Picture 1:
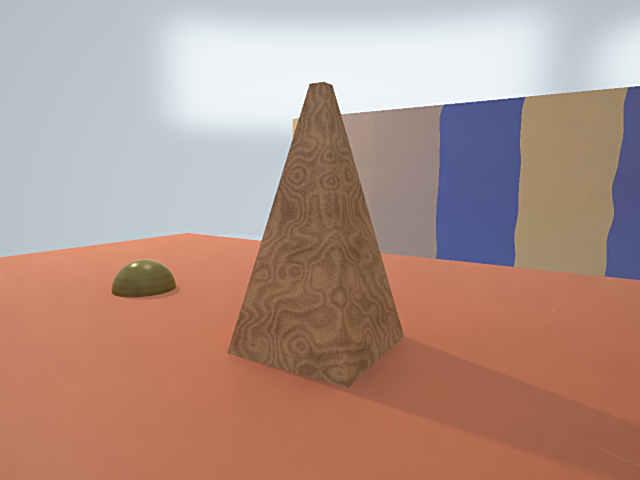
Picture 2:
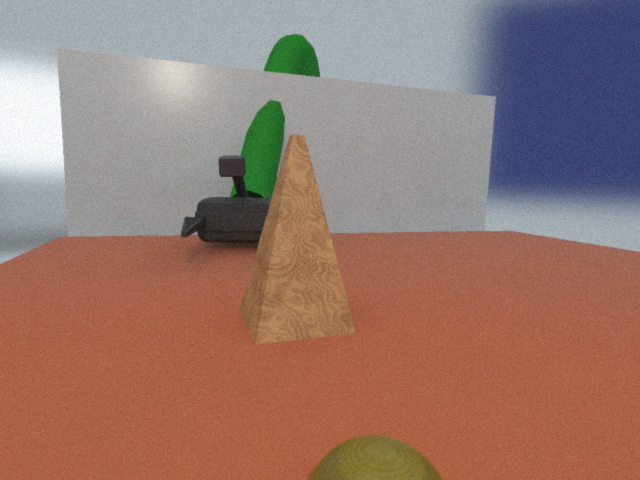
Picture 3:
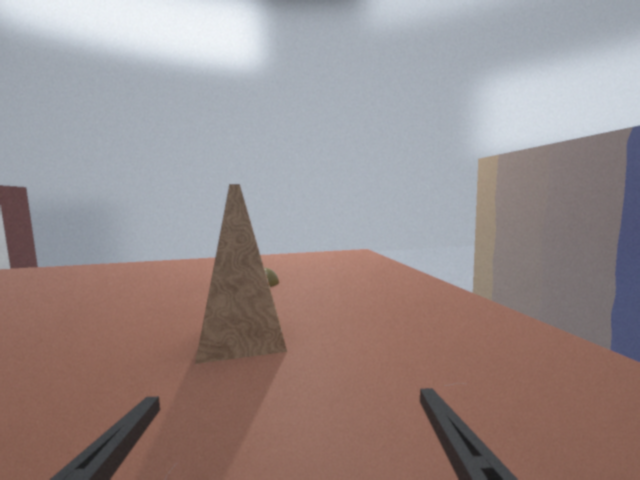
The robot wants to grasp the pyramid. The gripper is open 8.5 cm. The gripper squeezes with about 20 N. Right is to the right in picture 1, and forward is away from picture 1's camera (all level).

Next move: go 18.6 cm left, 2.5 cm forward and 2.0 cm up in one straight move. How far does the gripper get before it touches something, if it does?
About 13.6 cm
